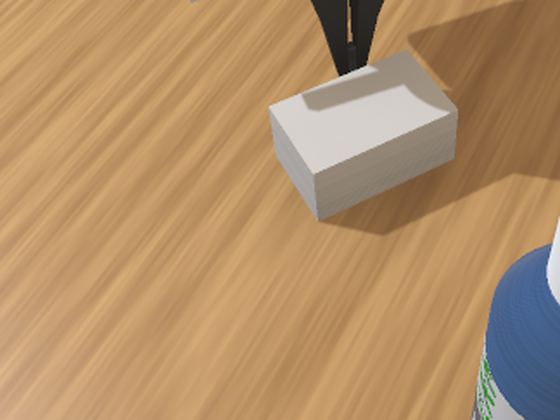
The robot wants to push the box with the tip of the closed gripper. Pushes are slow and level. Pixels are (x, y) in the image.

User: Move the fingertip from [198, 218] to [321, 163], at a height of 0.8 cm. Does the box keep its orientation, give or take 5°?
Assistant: Yes.
